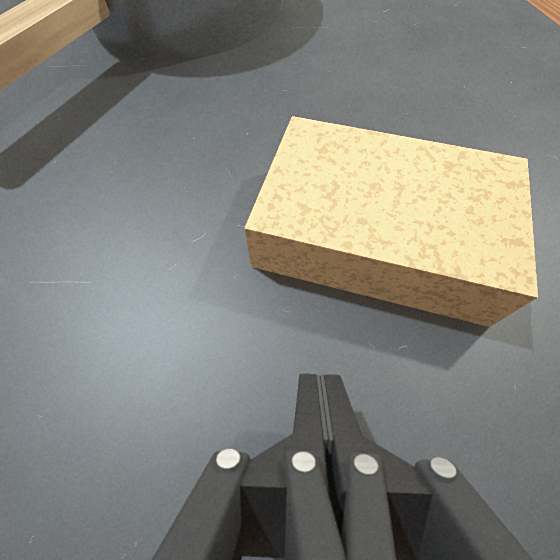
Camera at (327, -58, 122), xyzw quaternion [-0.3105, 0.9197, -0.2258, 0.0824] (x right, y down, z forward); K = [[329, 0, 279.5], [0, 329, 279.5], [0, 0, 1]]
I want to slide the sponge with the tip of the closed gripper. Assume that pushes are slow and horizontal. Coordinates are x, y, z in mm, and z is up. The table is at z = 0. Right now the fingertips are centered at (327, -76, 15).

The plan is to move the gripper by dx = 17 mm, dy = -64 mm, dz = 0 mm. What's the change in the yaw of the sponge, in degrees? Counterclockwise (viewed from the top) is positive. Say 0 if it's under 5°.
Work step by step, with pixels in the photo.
The push goes from (318, 402) to (375, 238).
In the photo, it goes mostly up.
The center of mass is at (384, 214).
The push's line passes through the center of mass.
Pushing up, through the center of mass, slides it with almost no turn.
Answer: 0
